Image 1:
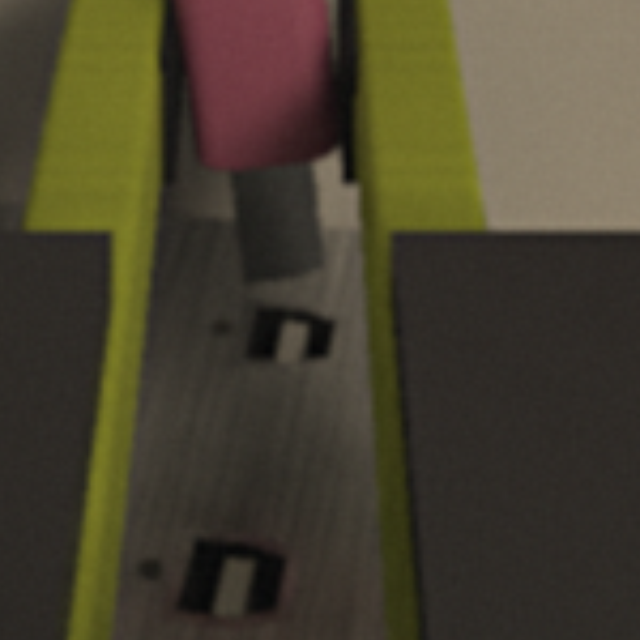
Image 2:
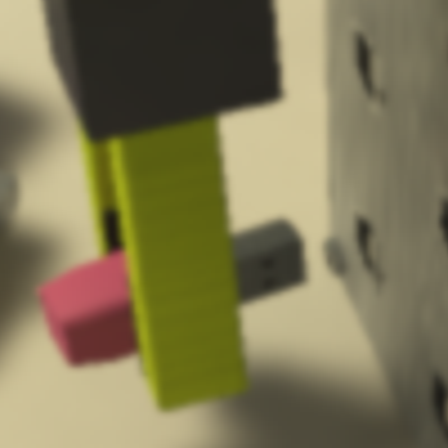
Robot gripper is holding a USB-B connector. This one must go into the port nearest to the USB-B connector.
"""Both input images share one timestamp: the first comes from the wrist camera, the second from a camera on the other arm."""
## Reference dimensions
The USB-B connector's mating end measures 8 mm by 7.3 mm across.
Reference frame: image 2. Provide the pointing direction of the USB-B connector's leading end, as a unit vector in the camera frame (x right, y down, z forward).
[0.89, -0.34, 0.30]

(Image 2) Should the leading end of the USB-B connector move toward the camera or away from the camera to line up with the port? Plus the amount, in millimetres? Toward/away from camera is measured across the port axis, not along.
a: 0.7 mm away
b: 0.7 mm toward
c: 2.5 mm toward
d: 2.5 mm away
d

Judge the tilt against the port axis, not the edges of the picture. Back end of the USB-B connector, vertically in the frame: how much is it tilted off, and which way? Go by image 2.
5°, down

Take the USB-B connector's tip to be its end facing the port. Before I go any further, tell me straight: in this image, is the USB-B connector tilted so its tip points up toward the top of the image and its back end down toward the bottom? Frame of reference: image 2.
Yes

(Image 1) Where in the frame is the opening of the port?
(291, 335)

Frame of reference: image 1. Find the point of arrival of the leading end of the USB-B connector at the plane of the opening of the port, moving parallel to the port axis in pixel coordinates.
(284, 355)

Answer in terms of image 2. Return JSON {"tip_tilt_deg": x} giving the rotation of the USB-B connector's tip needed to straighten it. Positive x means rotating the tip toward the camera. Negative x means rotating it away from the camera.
{"tip_tilt_deg": 4}

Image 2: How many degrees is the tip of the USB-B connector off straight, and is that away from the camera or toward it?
4°, away from the camera

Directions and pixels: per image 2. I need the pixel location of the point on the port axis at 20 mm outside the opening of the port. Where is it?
(231, 276)

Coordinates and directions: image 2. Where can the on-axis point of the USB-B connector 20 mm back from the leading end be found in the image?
(163, 291)

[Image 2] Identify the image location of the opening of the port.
(366, 244)

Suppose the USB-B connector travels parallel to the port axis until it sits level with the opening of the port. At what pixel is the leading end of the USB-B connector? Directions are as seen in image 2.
(366, 229)

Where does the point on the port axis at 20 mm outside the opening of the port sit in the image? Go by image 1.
(291, 147)

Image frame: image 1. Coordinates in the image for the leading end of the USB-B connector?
(284, 257)

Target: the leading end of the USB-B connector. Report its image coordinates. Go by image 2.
(295, 246)

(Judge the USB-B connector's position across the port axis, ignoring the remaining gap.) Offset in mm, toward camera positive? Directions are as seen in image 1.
3.2 mm

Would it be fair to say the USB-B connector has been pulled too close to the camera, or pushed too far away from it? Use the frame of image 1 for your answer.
pulled
